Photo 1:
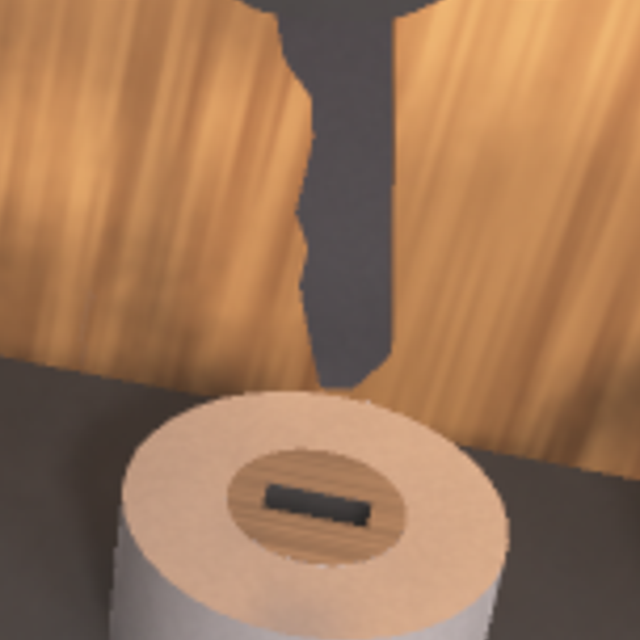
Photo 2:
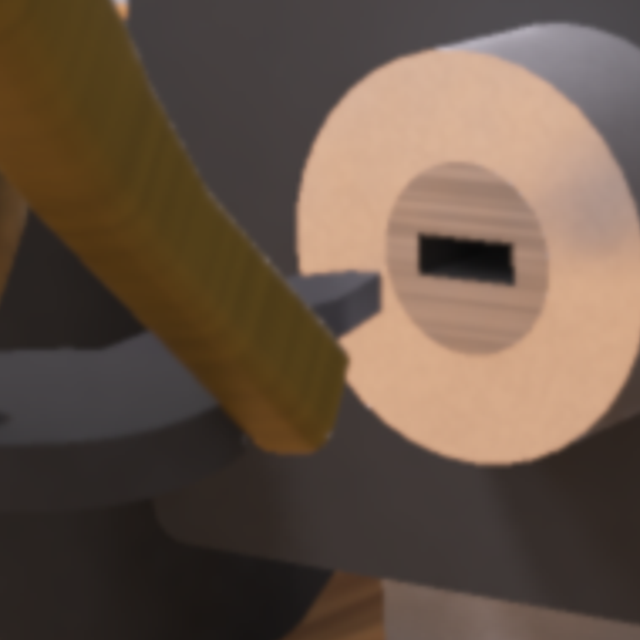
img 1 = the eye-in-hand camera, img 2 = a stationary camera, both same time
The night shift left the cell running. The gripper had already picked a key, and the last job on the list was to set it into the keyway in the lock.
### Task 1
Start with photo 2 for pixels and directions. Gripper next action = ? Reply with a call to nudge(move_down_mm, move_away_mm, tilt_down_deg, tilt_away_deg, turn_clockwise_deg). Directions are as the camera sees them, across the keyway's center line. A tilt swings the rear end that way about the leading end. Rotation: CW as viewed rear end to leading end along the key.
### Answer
nudge(0.2, 0.1, -2, 8, 0)
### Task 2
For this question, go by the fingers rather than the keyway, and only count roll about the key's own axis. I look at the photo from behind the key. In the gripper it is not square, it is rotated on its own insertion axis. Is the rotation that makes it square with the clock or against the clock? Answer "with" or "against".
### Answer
against
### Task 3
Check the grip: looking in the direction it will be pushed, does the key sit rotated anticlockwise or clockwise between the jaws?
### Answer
It sits rotated clockwise between the jaws.
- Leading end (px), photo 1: (338, 378)
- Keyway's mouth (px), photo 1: (317, 505)
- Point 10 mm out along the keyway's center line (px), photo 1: (335, 396)
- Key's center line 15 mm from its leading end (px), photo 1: (336, 193)
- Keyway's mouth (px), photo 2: (466, 259)
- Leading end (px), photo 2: (366, 290)
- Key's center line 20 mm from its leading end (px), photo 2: (212, 354)
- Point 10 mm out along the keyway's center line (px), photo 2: (381, 288)
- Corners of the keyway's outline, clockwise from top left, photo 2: (417, 232), (514, 242), (515, 286), (419, 275)
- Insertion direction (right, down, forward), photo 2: [0.55, -0.20, 0.81]
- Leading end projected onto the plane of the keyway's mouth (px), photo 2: (466, 256)
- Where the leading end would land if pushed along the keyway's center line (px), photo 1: (316, 507)
